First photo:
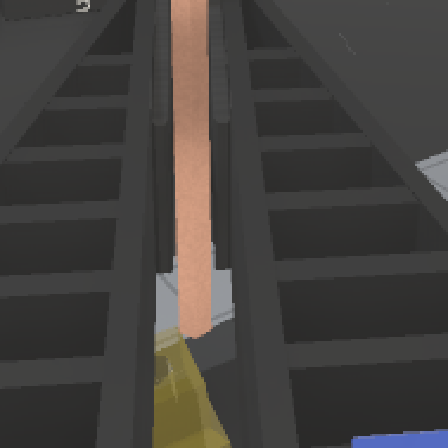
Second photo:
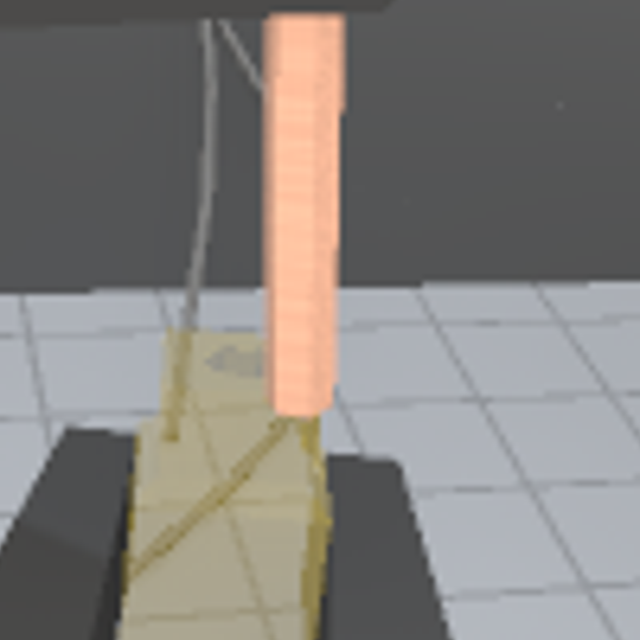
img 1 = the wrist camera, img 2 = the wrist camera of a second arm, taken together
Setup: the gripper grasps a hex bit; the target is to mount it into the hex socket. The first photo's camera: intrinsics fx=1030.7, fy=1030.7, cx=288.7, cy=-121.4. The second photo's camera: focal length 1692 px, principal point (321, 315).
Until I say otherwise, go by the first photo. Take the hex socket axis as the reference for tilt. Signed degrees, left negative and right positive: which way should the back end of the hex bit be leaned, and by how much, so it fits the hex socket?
-6°
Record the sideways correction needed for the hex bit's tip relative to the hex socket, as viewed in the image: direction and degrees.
Right, 6°
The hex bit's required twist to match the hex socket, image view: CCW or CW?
CCW
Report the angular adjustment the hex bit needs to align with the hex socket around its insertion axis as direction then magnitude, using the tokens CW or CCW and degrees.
CCW 16
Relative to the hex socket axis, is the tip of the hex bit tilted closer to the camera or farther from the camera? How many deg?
Farther, 5°
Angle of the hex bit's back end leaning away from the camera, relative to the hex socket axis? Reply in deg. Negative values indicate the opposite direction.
-5
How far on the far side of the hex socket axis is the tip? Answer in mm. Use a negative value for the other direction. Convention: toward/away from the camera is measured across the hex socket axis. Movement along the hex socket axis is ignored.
4.9
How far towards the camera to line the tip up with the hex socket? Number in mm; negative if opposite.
4.9
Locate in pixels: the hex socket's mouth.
(151, 369)
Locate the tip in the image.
(195, 325)
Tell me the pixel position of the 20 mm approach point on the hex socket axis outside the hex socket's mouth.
(126, 230)
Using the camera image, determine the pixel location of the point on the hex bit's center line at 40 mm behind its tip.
(189, 50)
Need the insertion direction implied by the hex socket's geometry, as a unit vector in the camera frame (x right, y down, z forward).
[0.10, 0.94, 0.32]
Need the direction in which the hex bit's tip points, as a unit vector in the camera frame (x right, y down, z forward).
[-0.02, 0.93, 0.37]
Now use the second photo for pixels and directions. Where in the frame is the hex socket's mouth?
(241, 361)
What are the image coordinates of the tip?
(299, 403)
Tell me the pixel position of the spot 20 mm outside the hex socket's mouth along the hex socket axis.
(271, 81)
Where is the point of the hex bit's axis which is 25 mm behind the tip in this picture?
(304, 37)
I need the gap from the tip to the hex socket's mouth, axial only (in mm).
0.4 mm
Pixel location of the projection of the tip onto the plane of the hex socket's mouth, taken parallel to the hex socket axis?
(298, 409)
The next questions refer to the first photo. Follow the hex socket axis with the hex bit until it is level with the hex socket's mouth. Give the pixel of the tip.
(195, 328)
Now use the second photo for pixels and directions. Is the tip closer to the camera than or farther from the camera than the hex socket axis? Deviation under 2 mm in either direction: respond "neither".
Closer
